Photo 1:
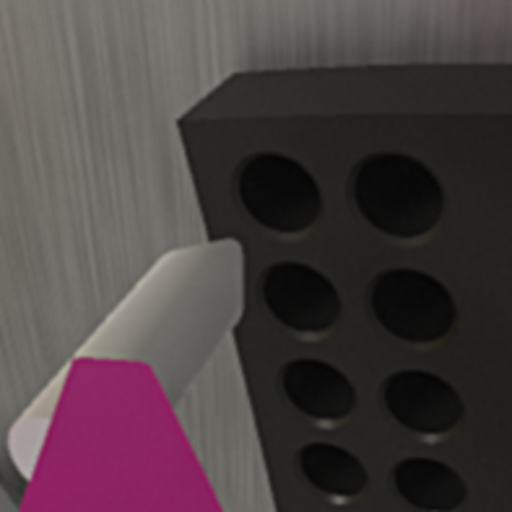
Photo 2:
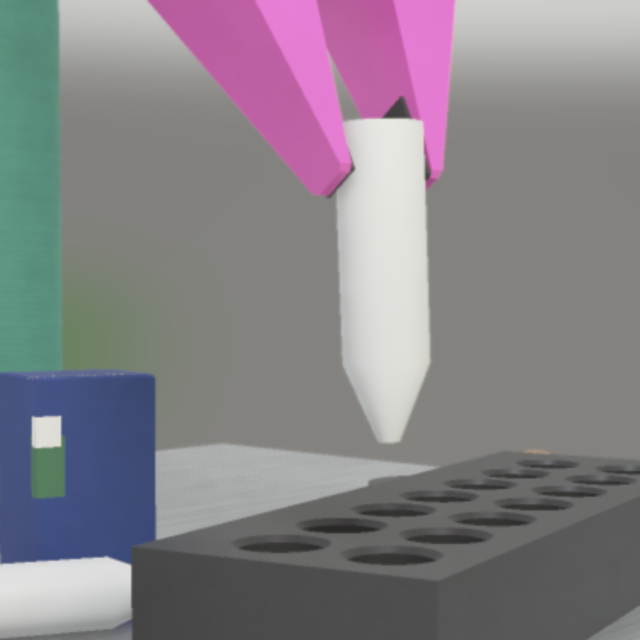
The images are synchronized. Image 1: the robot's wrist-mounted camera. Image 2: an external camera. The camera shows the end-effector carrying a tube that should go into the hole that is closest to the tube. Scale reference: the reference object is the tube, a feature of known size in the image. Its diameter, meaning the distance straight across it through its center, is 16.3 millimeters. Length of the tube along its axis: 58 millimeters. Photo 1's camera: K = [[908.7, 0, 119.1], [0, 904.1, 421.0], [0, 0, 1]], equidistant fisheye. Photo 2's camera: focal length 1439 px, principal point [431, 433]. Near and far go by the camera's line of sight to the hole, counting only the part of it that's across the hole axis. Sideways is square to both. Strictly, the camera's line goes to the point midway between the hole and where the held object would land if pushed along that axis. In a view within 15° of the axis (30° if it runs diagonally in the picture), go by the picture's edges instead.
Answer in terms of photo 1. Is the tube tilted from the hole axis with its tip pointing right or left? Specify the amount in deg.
Left, 1°
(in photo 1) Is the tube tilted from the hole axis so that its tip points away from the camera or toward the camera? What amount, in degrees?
Away, 2°
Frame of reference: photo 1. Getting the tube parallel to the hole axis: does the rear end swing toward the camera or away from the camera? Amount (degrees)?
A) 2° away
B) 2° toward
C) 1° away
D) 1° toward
A
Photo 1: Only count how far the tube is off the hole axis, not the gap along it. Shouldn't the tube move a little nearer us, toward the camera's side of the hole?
No
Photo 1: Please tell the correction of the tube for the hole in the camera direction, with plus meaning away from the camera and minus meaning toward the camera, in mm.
+0.8 mm
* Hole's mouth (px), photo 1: [276, 197]
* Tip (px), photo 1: [231, 249]
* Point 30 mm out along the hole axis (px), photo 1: [209, 277]
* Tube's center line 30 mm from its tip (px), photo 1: [155, 344]
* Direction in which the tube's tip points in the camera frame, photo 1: [0.47, -0.62, 0.63]
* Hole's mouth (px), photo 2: [391, 555]
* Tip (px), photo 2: [389, 441]
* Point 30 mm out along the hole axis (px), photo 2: [393, 396]
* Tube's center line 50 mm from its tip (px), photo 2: [380, 170]
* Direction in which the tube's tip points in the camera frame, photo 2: [0.03, 0.99, 0.10]
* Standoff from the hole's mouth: 2.16 cm
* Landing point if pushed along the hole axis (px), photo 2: [387, 555]
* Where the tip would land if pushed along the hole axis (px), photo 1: [277, 194]
